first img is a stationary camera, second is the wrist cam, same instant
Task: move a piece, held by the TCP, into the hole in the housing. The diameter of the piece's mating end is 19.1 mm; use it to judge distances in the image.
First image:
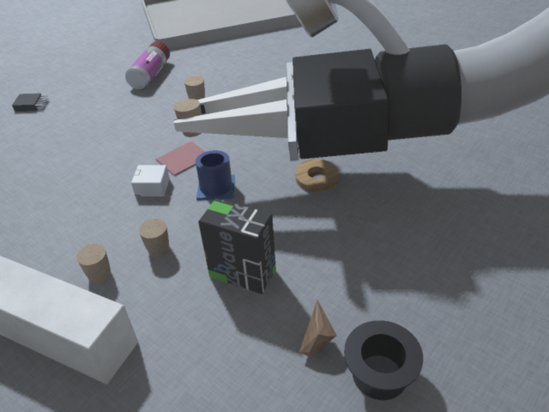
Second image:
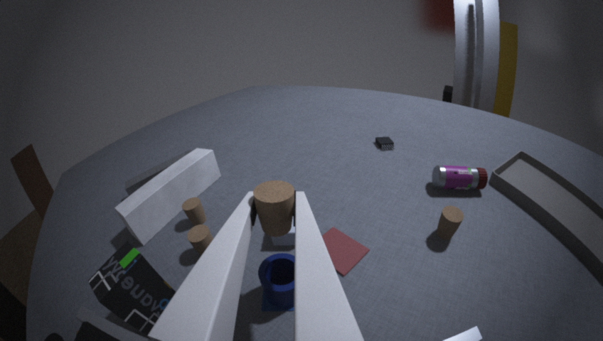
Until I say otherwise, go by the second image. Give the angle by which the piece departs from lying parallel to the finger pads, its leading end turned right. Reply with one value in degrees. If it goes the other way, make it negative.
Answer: 0
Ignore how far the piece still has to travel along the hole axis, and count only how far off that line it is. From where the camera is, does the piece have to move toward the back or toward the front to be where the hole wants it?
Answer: front
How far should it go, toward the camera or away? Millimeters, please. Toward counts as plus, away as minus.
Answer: +11.8 mm
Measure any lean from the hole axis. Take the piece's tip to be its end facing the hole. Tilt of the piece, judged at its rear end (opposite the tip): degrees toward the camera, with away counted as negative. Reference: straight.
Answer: -4°
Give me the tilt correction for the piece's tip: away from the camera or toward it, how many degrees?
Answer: Away from the camera, 4°
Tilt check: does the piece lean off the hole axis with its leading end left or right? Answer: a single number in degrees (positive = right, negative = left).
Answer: -2
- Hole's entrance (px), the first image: (212, 159)
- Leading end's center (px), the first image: (193, 131)
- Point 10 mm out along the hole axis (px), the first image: (210, 149)
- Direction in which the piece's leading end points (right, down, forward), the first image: [0.12, 0.79, 0.61]
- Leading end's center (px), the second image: (276, 226)
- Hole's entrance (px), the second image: (281, 271)
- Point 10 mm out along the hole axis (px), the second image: (279, 262)
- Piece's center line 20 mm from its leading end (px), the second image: (274, 196)
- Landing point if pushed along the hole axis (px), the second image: (281, 255)
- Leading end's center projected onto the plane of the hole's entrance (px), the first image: (197, 160)
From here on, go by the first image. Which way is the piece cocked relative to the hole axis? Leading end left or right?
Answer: Right
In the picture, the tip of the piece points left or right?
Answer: right
